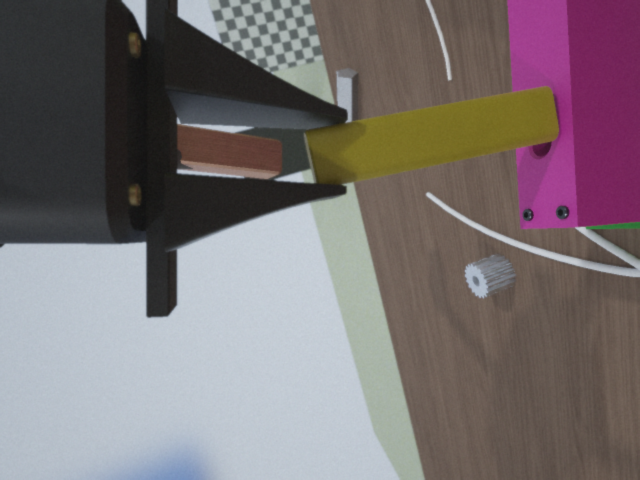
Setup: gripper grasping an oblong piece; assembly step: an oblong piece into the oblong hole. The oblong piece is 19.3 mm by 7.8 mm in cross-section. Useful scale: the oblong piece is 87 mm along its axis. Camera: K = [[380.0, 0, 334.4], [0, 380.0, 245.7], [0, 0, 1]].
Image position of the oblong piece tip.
(549, 113)
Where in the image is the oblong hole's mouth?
(538, 127)
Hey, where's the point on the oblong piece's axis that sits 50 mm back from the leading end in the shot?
(418, 139)
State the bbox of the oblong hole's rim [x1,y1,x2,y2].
[528, 98, 549, 156]
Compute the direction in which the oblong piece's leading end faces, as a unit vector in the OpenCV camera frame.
[0.96, -0.22, 0.14]
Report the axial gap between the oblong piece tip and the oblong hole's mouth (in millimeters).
1.4 mm
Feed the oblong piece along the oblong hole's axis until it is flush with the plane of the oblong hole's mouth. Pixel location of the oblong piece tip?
(553, 113)
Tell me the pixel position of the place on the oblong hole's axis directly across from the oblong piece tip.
(535, 127)
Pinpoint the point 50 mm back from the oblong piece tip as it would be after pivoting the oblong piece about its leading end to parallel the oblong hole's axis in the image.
(419, 115)
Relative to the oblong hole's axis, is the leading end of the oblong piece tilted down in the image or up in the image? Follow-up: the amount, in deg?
Up, 9 degrees
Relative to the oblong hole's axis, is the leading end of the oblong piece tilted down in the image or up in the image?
Up
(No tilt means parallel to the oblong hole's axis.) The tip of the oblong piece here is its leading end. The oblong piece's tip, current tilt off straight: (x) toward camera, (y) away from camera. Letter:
x
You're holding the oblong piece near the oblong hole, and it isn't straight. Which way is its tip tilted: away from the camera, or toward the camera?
toward
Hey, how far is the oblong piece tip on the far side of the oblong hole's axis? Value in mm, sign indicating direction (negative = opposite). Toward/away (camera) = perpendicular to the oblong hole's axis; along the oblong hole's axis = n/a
-6.0
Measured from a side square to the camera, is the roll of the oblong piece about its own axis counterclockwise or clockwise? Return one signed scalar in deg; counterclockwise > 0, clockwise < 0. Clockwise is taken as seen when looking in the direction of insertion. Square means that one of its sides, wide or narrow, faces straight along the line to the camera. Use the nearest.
9
